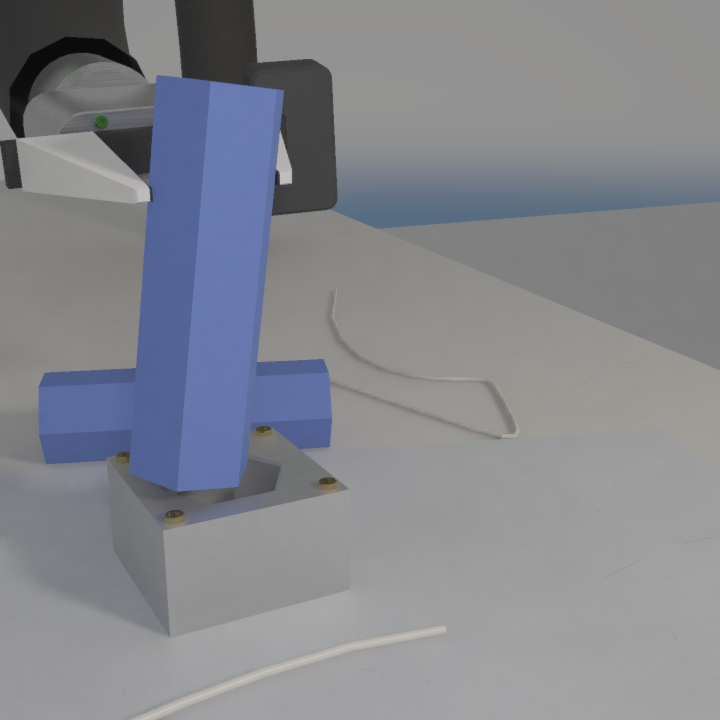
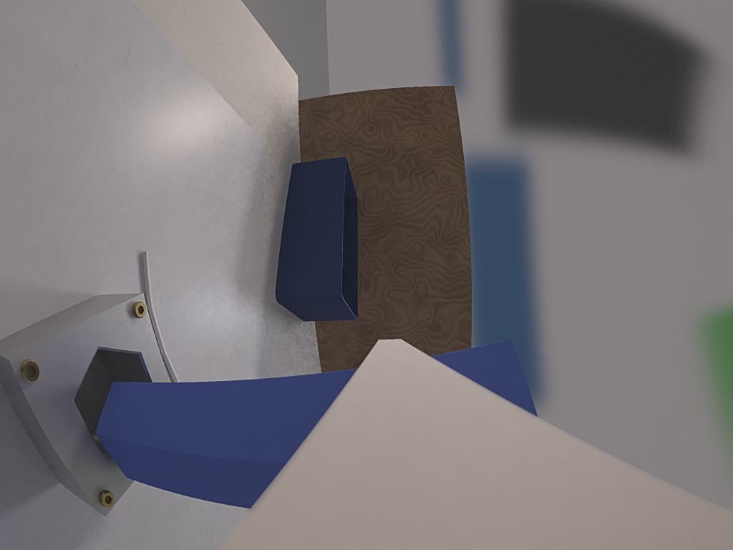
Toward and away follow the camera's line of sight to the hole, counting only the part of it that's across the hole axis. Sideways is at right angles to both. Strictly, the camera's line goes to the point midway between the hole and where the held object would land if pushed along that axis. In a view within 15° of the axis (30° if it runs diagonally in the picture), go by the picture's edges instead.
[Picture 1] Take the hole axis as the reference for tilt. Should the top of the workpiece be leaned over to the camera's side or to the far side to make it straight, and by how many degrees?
To the camera's side, 2 degrees.
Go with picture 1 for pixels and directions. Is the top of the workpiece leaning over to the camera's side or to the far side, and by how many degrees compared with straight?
To the far side, 2 degrees.
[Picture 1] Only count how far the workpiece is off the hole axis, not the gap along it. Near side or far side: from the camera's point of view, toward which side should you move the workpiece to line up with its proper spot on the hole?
Far side
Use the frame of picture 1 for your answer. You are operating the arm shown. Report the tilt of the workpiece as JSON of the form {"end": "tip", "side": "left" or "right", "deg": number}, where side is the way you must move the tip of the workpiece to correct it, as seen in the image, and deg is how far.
{"end": "tip", "side": "right", "deg": 7}
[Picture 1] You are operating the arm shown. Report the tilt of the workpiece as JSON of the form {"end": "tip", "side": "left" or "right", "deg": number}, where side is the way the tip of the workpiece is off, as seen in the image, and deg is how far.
{"end": "tip", "side": "left", "deg": 7}
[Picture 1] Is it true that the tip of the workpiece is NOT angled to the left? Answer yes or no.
no
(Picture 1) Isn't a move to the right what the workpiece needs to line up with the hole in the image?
Yes
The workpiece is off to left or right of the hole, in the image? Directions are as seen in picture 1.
Left
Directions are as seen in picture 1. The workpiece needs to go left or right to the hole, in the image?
Right
